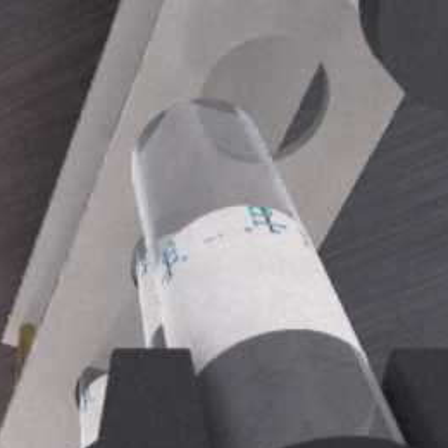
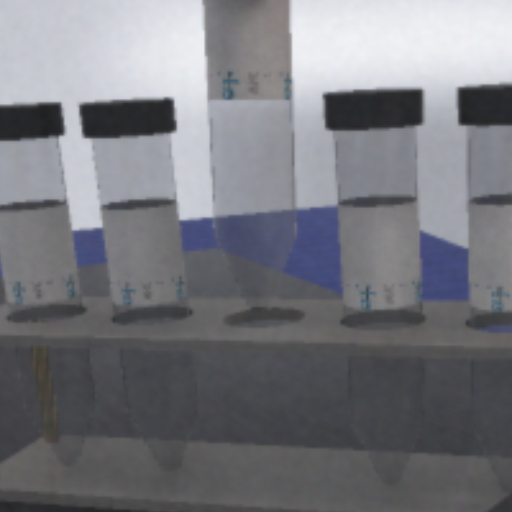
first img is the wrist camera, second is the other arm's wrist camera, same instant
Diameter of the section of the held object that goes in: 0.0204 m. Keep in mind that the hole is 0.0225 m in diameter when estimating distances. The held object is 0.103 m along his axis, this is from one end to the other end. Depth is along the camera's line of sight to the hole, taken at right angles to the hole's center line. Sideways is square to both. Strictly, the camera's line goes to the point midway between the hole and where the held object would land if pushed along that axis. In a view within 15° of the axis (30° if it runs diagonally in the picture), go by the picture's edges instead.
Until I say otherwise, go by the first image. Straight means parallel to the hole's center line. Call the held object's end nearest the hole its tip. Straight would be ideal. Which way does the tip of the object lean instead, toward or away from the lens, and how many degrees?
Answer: Toward the lens, 3°

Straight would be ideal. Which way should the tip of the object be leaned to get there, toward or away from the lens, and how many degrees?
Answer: Away from the lens, 3°

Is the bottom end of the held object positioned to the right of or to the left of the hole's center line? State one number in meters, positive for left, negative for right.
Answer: 0.014

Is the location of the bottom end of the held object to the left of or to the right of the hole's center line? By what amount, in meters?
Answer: 0.014 m left

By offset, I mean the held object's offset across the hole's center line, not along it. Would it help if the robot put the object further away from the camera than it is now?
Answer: Yes

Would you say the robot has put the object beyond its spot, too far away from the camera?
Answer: No

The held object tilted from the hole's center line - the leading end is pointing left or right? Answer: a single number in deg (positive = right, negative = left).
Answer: -1
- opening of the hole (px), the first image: [264, 102]
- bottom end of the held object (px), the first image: [180, 113]
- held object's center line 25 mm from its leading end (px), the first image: [203, 182]
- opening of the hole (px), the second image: [264, 317]
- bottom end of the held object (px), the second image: [258, 308]
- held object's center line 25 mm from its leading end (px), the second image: [254, 209]
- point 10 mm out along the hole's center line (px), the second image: [261, 280]
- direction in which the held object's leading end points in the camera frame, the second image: [0.01, 0.95, 0.30]
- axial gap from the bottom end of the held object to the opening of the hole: 0.006 m
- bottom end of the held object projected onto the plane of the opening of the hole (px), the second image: [260, 331]
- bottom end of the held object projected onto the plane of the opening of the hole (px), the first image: [177, 101]

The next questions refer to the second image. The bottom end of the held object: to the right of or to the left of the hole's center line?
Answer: left

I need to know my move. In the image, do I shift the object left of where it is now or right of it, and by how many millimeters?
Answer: Right of it, 1 mm

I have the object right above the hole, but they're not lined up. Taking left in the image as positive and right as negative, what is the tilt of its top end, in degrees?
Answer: -3°
